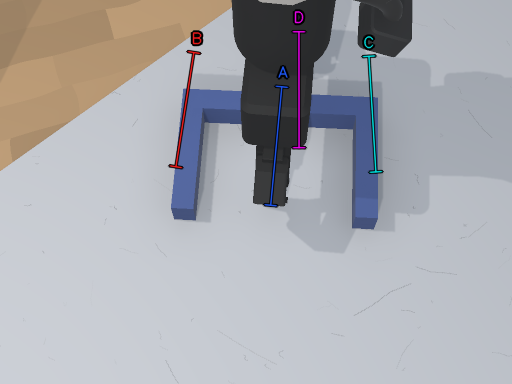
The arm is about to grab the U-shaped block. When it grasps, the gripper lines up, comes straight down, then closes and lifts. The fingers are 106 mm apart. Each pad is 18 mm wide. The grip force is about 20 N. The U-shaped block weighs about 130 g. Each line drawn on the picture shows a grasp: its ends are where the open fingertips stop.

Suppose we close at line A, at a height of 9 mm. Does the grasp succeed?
Yes.
